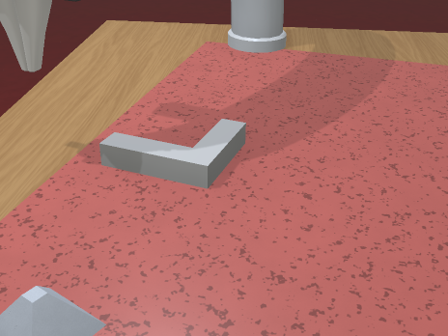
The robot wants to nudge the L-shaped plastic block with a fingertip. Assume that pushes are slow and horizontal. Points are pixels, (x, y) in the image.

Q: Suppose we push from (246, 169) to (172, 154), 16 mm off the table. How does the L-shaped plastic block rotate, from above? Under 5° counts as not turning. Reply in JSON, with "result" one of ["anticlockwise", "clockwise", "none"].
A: {"result": "clockwise"}
